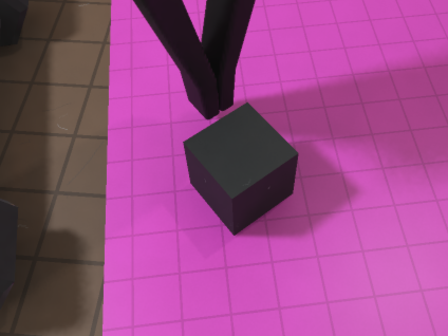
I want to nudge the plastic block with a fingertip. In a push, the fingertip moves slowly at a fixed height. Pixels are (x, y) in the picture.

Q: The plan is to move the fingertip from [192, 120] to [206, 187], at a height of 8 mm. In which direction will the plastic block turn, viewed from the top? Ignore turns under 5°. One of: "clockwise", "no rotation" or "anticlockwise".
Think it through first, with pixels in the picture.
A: In the picture, it goes mostly down.
The center of mass is at [240, 169]. Projected to the push's height, it's at [241, 179].
The push's line passes left of the center of mass.
Pushing down, left of the center of mass, turns it counterclockwise.
Answer: anticlockwise
